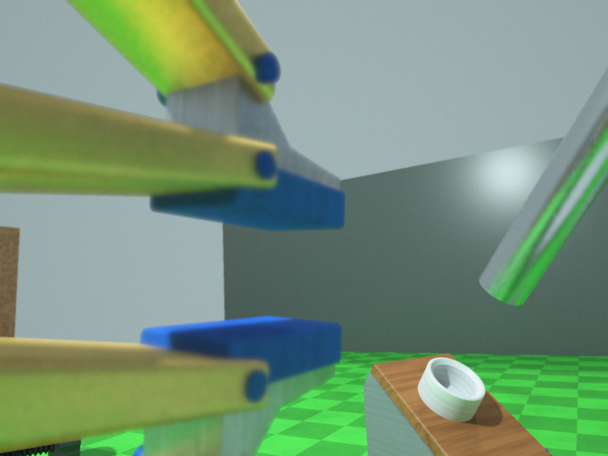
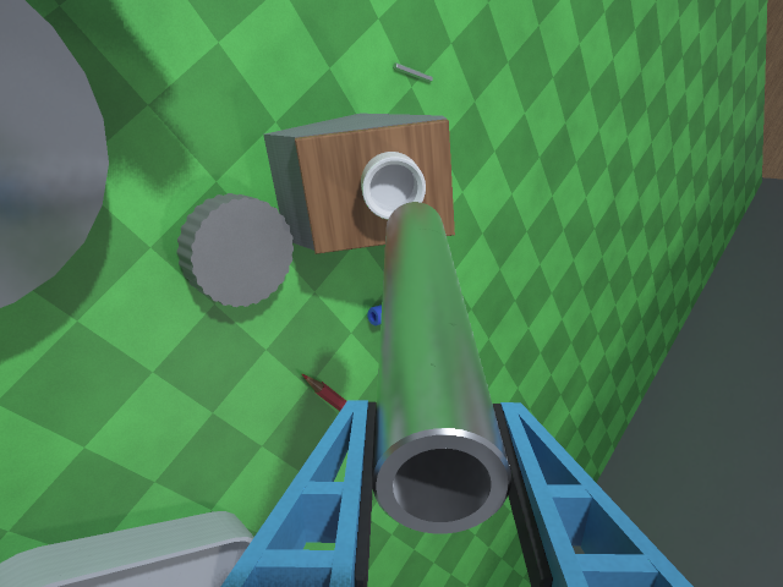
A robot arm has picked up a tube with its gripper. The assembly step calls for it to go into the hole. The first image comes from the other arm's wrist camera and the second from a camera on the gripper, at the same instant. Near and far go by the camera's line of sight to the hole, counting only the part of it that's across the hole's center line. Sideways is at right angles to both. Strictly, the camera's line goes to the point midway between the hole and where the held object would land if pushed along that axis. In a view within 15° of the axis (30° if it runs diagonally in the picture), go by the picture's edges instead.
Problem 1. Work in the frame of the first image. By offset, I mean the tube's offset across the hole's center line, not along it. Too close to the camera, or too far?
Too far.
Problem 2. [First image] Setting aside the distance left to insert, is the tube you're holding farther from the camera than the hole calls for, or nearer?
Farther
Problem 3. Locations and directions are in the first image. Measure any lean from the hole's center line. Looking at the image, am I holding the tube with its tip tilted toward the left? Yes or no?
Yes
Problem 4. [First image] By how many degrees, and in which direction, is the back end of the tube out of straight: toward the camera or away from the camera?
4°, toward the camera
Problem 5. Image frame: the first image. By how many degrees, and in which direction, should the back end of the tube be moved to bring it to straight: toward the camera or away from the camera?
4°, away from the camera
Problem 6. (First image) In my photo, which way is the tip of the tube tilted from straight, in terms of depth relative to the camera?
Away from the camera
